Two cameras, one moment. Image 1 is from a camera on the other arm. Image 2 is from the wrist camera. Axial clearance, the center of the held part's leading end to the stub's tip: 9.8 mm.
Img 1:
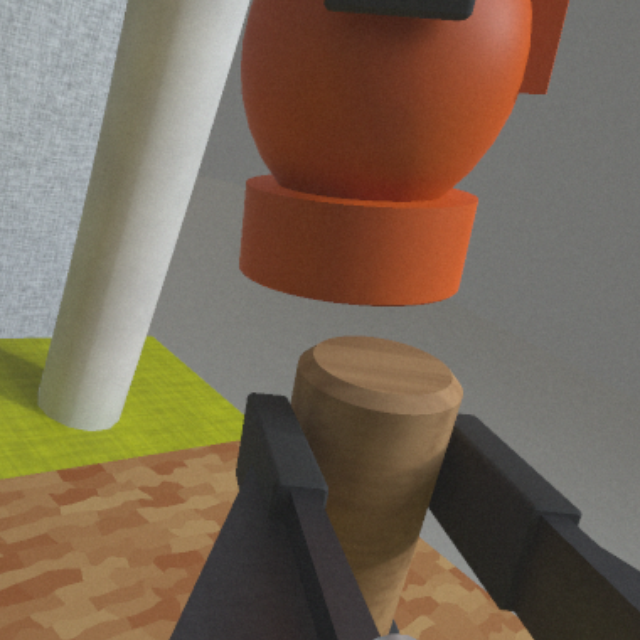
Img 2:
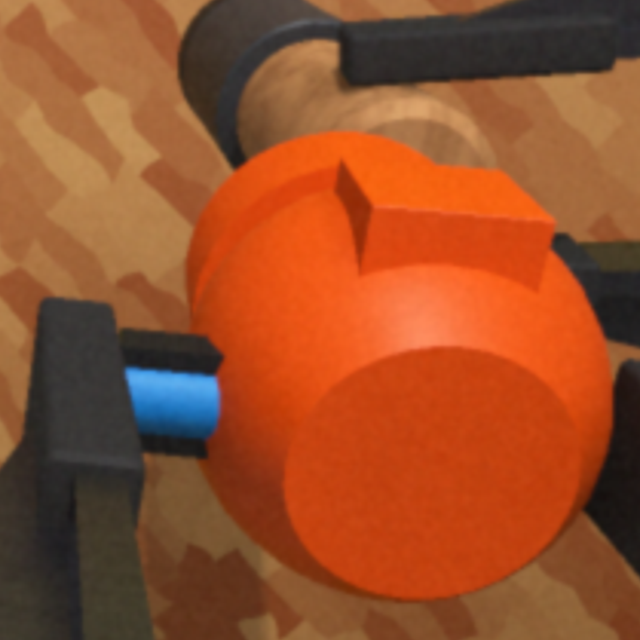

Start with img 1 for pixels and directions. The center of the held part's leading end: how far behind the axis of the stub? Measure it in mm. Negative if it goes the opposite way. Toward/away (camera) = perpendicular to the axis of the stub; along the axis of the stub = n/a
9.3
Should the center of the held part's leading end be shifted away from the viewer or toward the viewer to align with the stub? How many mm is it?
toward, 9.3 mm
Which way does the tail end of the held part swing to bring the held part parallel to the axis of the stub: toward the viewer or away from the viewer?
toward
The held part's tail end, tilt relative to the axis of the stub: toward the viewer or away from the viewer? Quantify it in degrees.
away, 2°
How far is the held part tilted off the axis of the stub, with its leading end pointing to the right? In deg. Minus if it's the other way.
3
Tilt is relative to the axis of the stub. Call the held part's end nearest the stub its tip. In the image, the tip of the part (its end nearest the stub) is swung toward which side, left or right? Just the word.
right
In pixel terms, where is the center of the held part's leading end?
(345, 274)
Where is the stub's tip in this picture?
(381, 362)
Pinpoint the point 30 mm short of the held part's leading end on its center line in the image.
(376, 67)
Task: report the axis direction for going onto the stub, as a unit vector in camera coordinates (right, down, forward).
[-0.07, 0.88, 0.46]
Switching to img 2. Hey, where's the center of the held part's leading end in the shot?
(329, 271)
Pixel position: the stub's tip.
(403, 200)
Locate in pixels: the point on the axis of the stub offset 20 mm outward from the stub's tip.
(456, 248)
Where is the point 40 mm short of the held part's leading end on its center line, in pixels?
(407, 430)
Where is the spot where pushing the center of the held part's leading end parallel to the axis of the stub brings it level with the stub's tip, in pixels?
(311, 246)
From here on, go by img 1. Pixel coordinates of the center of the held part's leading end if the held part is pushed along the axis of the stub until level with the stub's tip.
(333, 331)
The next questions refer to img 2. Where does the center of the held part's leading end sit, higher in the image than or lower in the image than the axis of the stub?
lower
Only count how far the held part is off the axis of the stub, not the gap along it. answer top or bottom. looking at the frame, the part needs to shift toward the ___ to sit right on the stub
top
